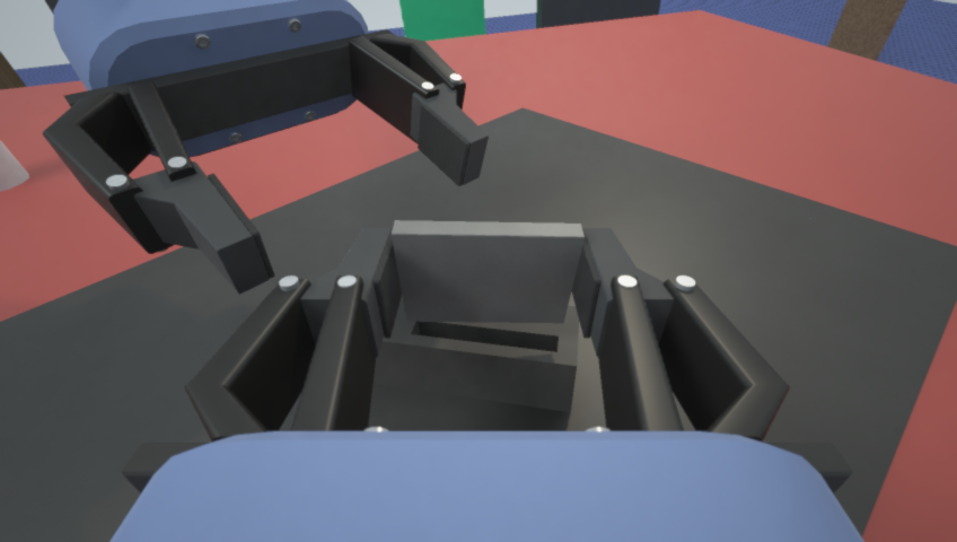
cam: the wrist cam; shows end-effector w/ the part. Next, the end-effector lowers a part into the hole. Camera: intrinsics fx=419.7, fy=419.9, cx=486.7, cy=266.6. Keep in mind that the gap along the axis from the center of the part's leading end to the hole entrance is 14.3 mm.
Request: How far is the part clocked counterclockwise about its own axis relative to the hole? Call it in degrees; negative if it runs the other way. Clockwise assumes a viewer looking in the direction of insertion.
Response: +12

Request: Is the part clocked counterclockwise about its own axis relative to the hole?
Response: Yes

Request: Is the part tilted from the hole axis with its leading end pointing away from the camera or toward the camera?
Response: Away

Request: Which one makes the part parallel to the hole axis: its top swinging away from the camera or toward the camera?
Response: Away

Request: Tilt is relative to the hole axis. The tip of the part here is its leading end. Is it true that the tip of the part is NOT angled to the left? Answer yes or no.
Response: no

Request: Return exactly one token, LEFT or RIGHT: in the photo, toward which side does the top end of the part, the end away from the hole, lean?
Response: RIGHT

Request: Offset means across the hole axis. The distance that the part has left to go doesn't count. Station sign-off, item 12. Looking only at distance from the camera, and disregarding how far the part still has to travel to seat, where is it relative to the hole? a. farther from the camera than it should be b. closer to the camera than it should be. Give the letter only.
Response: b

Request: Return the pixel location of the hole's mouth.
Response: [483, 335]

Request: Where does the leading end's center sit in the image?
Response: [485, 315]

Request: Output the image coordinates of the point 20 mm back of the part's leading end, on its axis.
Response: [486, 278]

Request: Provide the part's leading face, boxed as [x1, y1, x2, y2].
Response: [406, 307, 563, 323]

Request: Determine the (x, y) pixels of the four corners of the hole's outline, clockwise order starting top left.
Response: [416, 319], [558, 336], [557, 352], [410, 334]

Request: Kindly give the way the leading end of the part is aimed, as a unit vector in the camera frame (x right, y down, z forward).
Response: [-0.02, 0.71, 0.70]

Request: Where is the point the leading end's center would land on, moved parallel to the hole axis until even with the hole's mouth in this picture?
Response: [487, 340]
